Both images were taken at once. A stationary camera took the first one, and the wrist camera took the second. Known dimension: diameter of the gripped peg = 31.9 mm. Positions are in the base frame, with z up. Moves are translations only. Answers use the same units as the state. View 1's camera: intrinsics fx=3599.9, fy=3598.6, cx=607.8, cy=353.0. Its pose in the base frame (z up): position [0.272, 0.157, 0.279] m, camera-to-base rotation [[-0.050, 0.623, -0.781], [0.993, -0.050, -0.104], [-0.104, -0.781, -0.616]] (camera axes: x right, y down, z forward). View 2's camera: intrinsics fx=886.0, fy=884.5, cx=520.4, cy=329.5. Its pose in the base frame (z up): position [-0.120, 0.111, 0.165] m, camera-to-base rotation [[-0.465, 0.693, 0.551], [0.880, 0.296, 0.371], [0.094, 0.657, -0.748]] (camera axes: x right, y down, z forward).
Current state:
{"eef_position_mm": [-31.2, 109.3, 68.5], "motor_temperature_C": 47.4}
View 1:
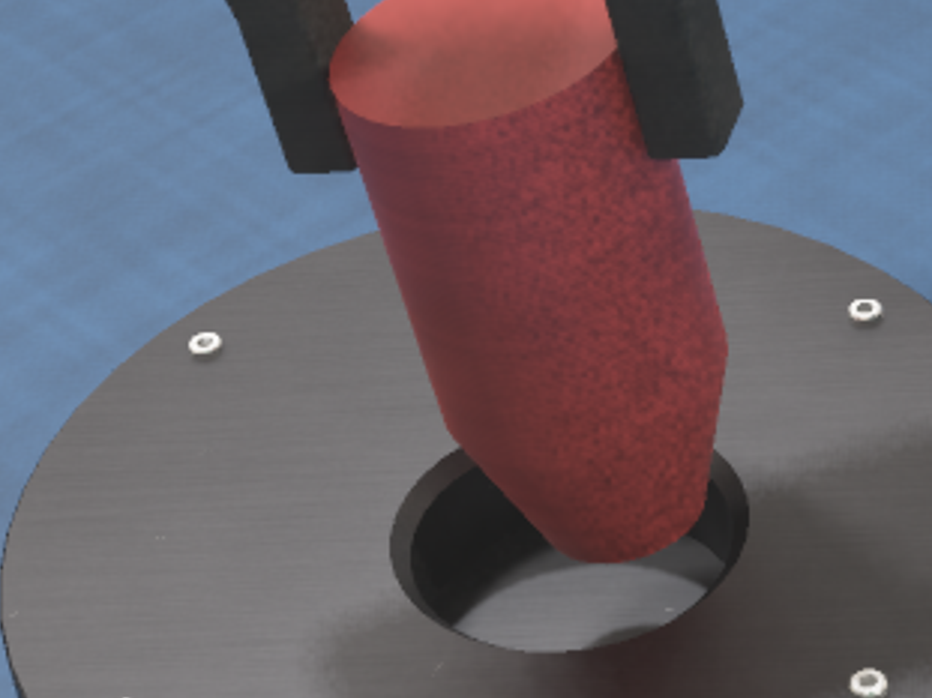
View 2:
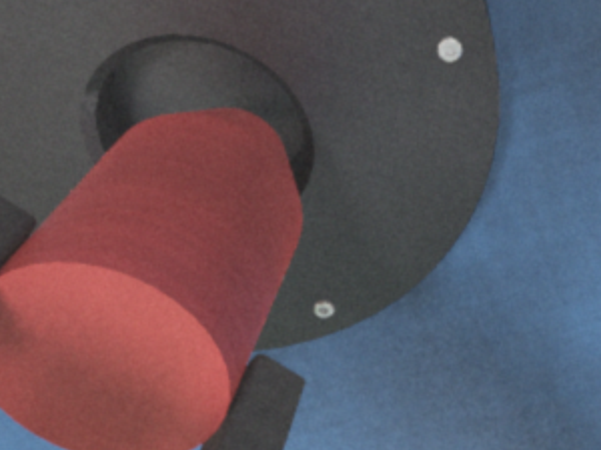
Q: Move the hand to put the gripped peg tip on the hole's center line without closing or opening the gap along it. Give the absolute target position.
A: [-30.3, 102.9, 68.5]
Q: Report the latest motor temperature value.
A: 47.4 C
